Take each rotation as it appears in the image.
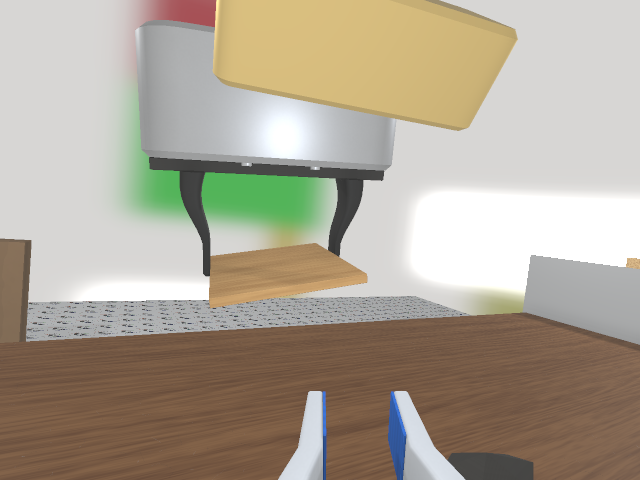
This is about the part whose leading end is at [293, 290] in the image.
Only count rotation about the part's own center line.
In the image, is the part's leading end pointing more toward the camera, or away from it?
toward
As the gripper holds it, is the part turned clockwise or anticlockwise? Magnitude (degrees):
anticlockwise, 6°
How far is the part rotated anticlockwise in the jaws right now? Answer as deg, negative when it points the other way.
6
